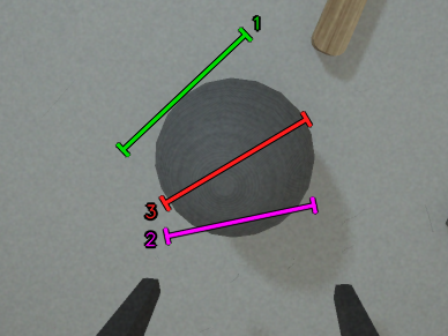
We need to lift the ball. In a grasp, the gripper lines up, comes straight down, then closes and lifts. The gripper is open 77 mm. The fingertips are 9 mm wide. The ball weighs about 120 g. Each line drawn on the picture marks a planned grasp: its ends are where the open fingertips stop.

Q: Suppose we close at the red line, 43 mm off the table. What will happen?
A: It's held firmly, and lifts cleanly.
